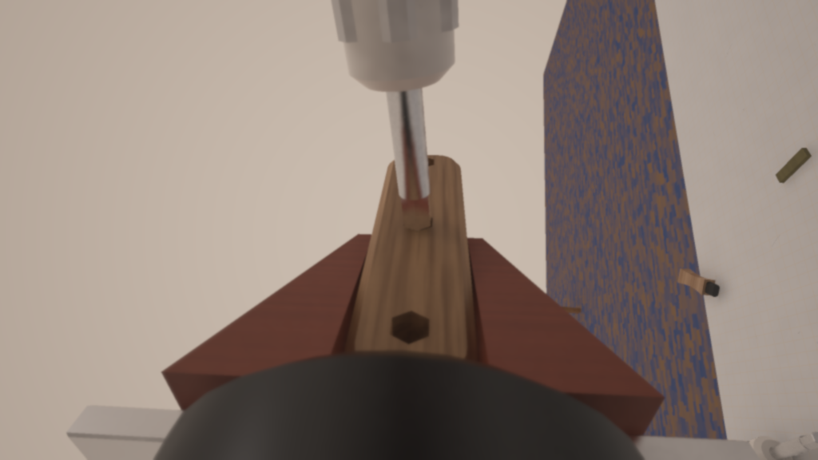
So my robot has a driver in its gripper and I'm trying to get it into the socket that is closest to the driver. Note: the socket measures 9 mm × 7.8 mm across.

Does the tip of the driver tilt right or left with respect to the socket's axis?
Right
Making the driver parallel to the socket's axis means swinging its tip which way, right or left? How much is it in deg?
Left, 6 degrees
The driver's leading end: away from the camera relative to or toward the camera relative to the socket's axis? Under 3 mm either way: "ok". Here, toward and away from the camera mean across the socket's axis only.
ok
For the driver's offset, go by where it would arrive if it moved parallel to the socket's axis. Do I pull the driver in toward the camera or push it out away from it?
Push it out away from the camera, 1.7 mm.
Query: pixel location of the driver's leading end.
(417, 223)
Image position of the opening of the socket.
(418, 221)
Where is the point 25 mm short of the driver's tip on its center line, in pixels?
(408, 137)
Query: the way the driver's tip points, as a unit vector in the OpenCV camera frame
[0.09, 0.81, 0.58]
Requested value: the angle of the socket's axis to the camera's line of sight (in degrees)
56 degrees
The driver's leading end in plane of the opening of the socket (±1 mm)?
Yes
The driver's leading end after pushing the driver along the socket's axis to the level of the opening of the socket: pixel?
(417, 225)
